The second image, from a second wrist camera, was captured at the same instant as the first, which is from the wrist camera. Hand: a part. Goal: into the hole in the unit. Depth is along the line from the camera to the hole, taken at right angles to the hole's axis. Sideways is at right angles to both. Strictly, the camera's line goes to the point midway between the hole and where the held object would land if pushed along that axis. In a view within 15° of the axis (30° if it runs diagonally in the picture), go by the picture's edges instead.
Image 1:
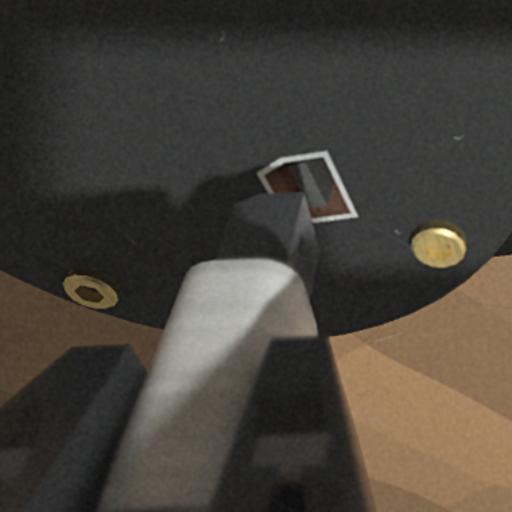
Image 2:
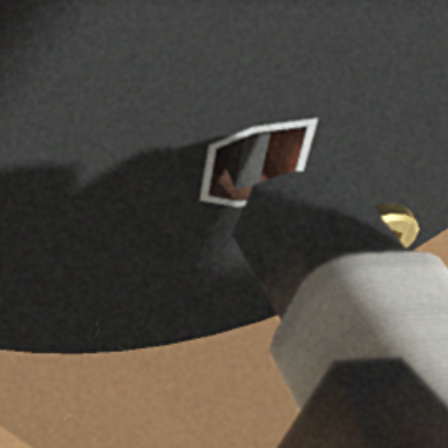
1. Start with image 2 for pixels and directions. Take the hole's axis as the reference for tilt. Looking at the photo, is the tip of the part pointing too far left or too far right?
It's pointing too far left.
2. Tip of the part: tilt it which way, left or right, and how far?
5° to the right
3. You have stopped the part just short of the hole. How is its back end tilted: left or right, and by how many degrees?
Right, 5°
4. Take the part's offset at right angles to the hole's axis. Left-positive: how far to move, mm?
0.7 mm
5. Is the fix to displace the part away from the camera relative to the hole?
Yes
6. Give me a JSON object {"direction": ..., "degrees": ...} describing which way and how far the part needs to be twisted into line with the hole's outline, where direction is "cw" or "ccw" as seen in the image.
{"direction": "ccw", "degrees": 11}
